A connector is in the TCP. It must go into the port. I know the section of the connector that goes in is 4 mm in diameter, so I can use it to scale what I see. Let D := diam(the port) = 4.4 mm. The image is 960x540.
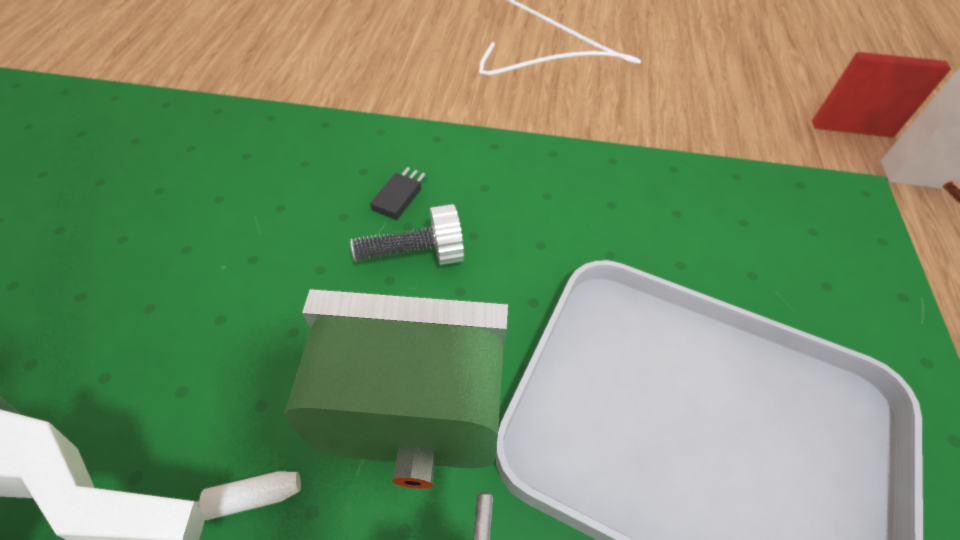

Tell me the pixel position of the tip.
[485, 493]
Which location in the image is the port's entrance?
[412, 483]
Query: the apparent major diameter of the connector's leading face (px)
11
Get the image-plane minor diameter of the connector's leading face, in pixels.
3
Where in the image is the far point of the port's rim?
[412, 485]
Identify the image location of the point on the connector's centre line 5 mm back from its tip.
[483, 515]
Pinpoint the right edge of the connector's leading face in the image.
[490, 494]
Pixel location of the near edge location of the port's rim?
[412, 481]
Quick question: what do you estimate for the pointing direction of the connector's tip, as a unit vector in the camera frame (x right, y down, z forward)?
[0.10, -0.79, 0.60]
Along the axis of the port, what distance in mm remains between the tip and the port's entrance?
1.1 mm
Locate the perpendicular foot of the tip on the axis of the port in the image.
[412, 487]
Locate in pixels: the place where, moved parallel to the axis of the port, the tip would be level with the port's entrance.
[485, 489]
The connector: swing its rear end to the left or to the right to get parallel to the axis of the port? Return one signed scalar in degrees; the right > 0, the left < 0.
1.0
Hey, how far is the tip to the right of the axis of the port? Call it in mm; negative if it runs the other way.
18.1
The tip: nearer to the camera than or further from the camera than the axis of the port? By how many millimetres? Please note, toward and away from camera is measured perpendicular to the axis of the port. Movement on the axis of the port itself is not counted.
1.5 mm nearer
